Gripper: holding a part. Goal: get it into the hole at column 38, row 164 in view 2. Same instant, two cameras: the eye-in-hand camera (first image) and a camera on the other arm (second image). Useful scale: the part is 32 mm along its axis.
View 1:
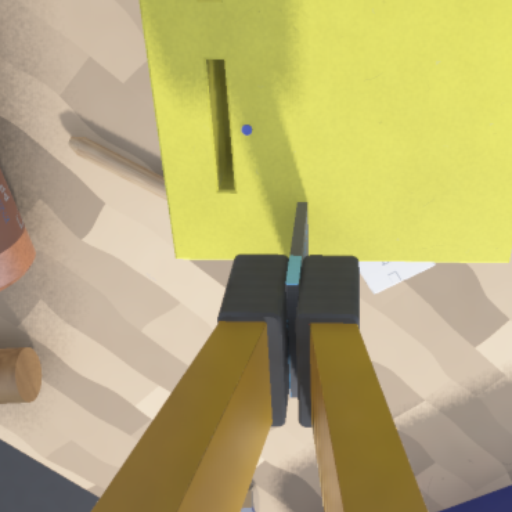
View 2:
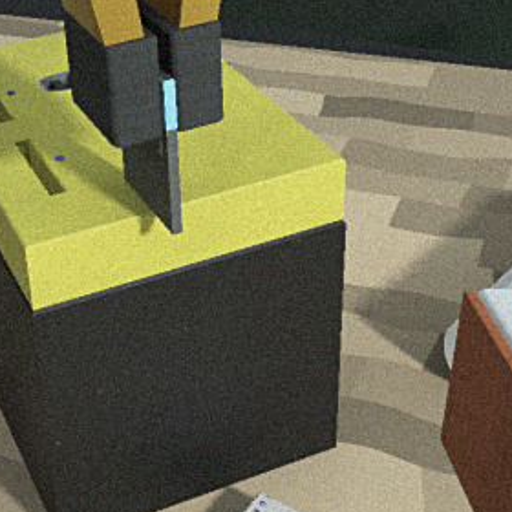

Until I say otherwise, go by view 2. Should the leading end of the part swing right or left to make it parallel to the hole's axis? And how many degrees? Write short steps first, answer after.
Leading end at (152, 205)
10 mm back along its center line: (149, 161)
If it were straight, that would be at (149, 161)
The difference has a component of 0.4 px left
At about 5.18 px/mm, that's 0.4 / 5.18 = 0.1 mm
Its back end leans asin(0.1 / 10) = 1° that way, so its leading end points right
So: left, 1°

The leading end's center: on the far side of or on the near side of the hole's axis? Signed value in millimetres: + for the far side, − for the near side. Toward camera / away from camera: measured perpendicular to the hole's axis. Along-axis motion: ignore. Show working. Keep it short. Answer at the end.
View 2: leading end at (152, 205), hole at (38, 164)
View 1: leading end at (303, 255), hole at (221, 129)
Let g be the gap along the axis, d the offset away from view 2's camera, and s the offset to the right in view 2
s ≈ 22.5 mm
In view 2 it looks -10.5 mm out along the axis: 0.86 g + 0.5 d - 0.03 s = -10.5
In view 1 it looks 16.5 mm out along the axis: 0.38 g - 0.92 d - 0.11 s = 16.5
Solving: g = 0.5 mm, d = -20.4 mm
So: -20.4

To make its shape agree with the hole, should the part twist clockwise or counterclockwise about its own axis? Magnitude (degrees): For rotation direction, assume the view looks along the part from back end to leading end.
0°
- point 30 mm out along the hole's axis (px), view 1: (193, 199)
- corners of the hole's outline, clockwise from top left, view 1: (205, 59), (224, 60), (234, 191), (218, 191)
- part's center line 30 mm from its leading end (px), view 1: (294, 337)
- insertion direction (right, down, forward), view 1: [0.02, -0.59, 0.81]
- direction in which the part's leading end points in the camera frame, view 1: [0.02, -0.56, 0.83]
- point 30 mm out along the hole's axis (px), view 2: (23, 36)
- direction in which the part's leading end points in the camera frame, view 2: [0.09, 0.88, 0.46]
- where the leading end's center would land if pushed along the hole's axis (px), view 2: (152, 207)
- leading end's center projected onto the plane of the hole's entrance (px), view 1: (303, 254)
